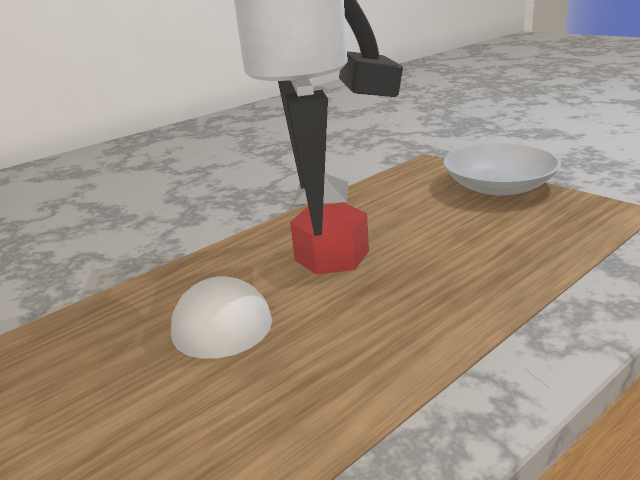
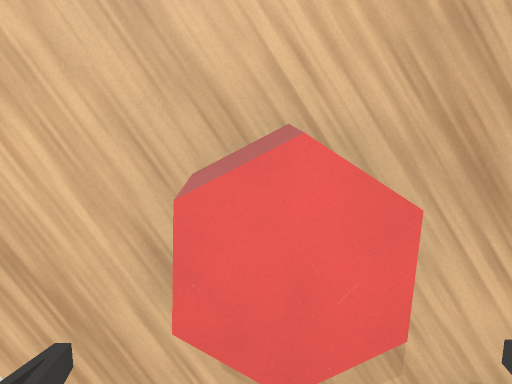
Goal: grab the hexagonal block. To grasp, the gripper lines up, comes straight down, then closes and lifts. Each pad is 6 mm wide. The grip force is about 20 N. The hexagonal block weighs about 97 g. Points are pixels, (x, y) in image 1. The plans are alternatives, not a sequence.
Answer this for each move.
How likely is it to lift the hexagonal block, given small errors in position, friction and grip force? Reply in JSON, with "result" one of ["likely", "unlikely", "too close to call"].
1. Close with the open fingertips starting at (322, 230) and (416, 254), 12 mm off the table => {"result": "unlikely"}
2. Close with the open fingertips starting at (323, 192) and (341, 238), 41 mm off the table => {"result": "unlikely"}
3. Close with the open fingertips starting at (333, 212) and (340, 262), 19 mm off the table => {"result": "likely"}
